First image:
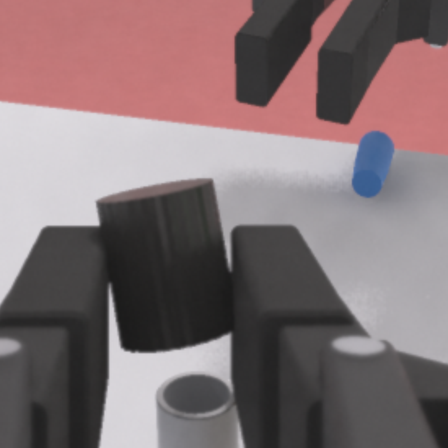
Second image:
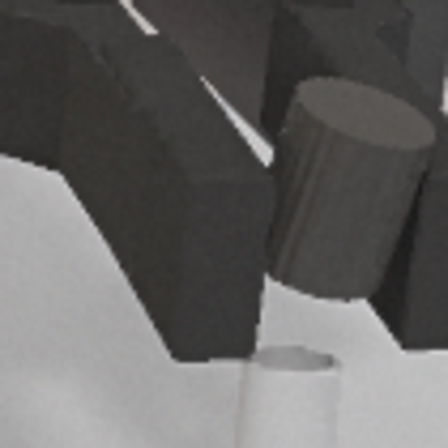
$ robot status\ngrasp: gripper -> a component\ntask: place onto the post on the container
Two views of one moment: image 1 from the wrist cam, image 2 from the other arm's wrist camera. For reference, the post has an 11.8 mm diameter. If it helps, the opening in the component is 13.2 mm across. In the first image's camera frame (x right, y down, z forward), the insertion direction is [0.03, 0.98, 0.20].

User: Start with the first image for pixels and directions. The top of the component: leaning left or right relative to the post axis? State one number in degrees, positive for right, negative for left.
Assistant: -8
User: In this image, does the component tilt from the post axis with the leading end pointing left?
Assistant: No
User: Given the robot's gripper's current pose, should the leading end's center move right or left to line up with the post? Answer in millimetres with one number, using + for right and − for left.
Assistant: 2.1
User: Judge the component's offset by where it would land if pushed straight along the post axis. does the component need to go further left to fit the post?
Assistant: no
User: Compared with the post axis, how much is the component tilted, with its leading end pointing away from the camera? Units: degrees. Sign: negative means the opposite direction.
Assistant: -17
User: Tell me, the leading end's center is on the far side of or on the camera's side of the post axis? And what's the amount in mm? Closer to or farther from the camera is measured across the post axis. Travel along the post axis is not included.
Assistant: 2.5 mm to the camera's side
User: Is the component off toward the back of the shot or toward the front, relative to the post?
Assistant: Toward the front
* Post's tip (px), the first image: [196, 393]
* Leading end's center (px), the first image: [179, 334]
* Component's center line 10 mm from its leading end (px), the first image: [167, 261]
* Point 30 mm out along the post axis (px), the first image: [190, 196]
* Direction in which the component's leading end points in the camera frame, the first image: [0.18, 0.98, -0.10]
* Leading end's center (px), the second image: [311, 263]
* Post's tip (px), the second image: [293, 359]
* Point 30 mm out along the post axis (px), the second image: [314, 103]
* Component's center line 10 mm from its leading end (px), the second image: [338, 189]
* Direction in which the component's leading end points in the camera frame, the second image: [-0.36, 0.85, 0.37]
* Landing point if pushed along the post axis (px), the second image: [303, 353]
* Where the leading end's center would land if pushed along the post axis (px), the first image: [182, 404]
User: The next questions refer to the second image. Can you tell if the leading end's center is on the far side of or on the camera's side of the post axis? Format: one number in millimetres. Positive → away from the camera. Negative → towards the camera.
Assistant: 3.1
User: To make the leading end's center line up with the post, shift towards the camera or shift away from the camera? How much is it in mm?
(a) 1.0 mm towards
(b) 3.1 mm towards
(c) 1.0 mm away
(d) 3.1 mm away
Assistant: b
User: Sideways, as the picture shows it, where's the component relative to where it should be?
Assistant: Too far right
